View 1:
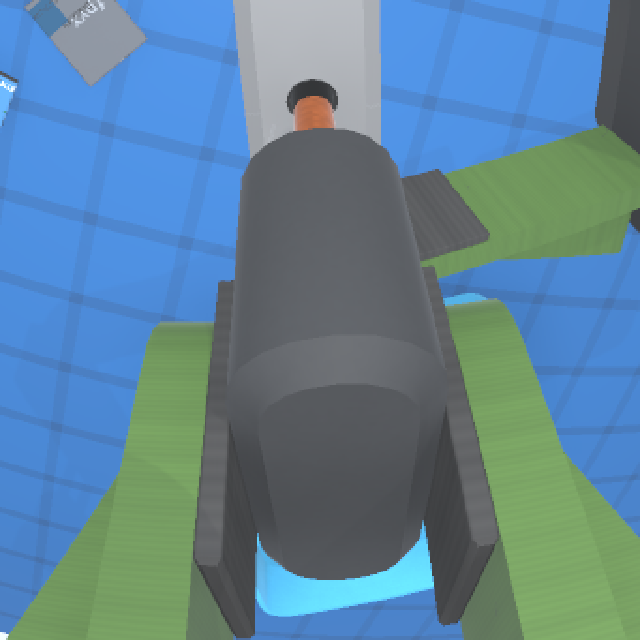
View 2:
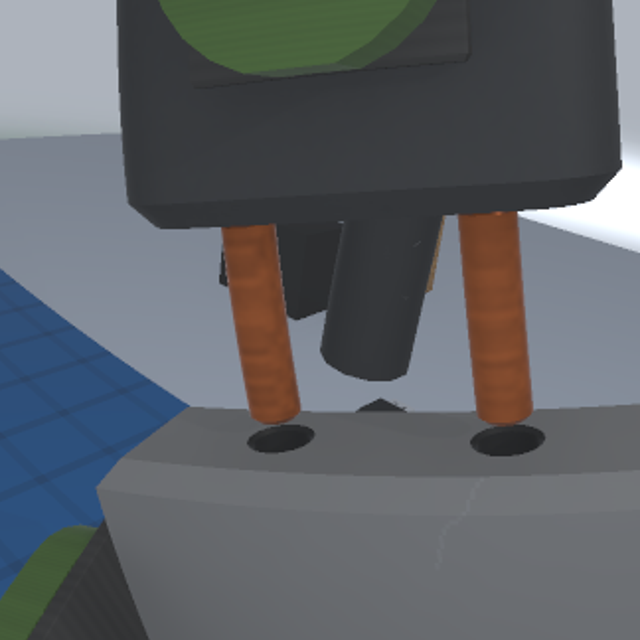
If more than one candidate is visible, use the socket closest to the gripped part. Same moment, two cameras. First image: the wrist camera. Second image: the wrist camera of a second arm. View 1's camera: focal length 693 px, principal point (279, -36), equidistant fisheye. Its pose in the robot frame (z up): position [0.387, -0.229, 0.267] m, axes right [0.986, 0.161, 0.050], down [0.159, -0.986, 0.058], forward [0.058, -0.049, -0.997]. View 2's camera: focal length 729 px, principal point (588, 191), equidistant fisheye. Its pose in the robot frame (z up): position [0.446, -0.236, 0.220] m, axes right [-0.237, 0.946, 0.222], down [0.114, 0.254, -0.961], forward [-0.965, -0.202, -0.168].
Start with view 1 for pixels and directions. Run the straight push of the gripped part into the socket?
Yes. It's lined up and straight, so push it straight in.
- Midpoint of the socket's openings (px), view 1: (316, 168)
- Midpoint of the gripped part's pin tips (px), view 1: (316, 177)
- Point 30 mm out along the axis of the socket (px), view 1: (331, 367)
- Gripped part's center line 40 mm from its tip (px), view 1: (339, 484)
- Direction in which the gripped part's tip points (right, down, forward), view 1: [0.00, -0.34, 0.94]
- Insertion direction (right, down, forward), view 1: [0.00, -0.34, 0.94]
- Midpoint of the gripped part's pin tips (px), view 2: (385, 419)
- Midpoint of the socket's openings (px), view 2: (389, 441)
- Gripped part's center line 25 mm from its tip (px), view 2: (351, 94)
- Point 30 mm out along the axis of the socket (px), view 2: (349, 52)
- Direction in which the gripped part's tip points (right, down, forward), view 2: [0.06, 0.99, 0.10]
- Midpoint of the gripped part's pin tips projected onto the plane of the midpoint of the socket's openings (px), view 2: (389, 441)
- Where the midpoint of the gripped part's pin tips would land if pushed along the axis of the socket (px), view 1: (316, 168)
